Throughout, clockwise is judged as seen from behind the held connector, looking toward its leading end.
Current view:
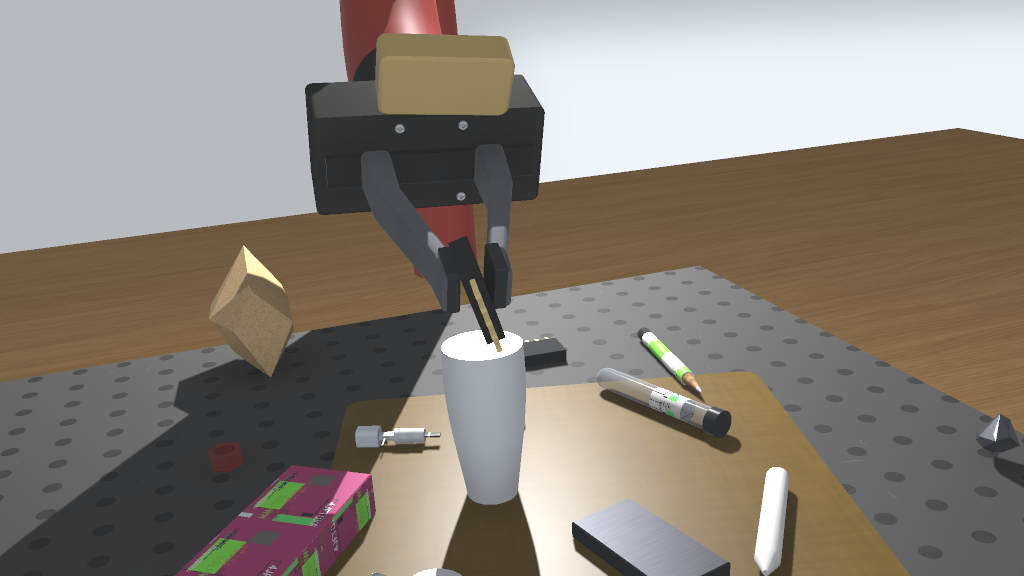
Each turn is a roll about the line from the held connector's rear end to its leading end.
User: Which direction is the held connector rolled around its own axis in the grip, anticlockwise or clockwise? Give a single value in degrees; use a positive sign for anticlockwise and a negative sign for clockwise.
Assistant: -19.5

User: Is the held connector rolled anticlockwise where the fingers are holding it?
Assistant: no

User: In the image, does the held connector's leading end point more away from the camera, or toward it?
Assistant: toward
